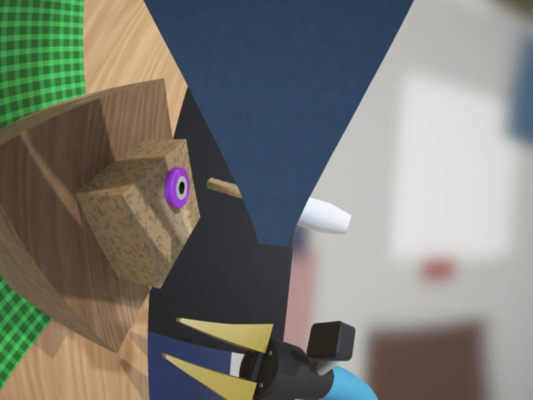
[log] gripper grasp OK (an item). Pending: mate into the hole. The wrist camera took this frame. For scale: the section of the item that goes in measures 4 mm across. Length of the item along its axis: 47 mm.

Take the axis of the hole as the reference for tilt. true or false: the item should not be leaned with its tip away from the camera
true
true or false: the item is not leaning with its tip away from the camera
false
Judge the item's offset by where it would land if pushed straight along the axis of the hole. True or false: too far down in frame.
False
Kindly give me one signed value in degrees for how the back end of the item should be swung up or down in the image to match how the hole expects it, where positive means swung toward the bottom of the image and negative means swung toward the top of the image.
-12°
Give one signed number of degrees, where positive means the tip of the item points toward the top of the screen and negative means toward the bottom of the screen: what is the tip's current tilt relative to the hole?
12
